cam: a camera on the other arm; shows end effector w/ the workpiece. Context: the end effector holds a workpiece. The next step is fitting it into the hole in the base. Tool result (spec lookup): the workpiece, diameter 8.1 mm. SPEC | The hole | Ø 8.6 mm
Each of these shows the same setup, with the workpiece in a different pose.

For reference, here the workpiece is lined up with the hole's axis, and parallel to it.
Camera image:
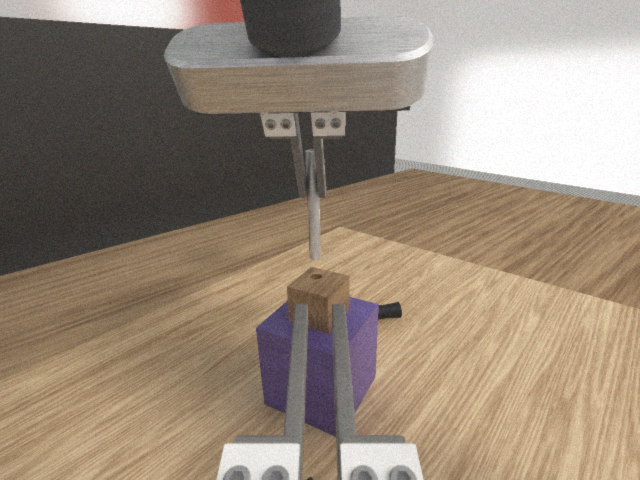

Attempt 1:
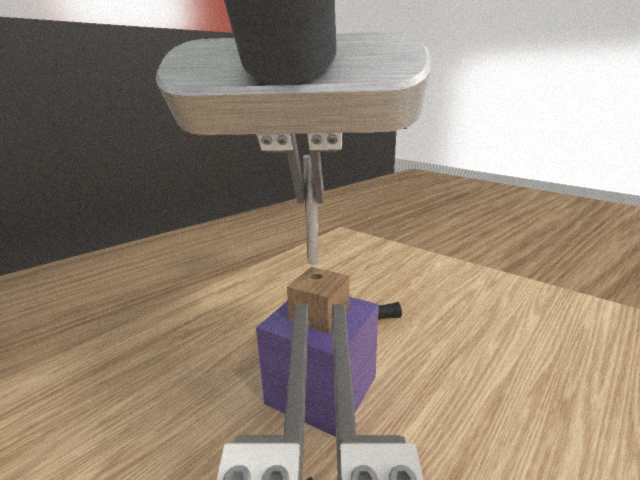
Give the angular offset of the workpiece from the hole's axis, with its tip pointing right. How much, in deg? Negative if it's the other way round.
0
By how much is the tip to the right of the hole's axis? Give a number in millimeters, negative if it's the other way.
-1.6
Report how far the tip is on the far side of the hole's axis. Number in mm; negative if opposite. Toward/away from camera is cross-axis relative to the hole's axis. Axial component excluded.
0.1

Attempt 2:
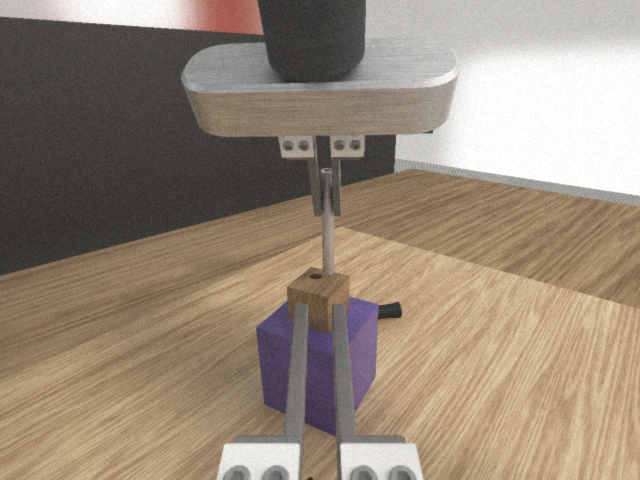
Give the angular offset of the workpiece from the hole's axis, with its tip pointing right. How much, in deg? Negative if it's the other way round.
0
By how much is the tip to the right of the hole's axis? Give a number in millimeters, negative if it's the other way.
9.0
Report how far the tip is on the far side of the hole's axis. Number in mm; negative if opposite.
-3.6

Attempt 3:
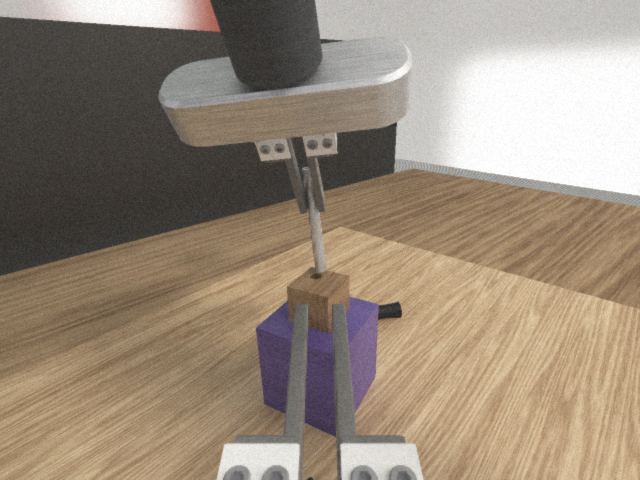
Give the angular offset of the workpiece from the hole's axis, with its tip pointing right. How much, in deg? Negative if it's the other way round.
5
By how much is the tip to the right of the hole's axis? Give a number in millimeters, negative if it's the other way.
3.8
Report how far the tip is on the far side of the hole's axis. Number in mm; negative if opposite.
3.1

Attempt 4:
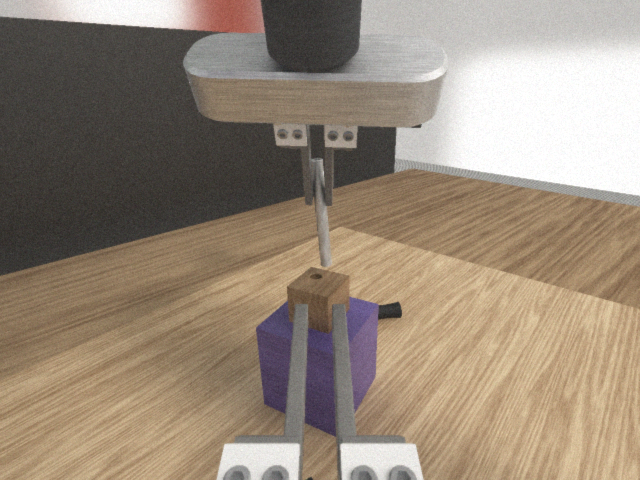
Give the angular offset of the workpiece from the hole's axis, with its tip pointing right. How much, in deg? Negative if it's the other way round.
4
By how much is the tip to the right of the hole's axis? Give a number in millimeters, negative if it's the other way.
7.7
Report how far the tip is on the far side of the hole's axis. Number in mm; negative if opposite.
1.1
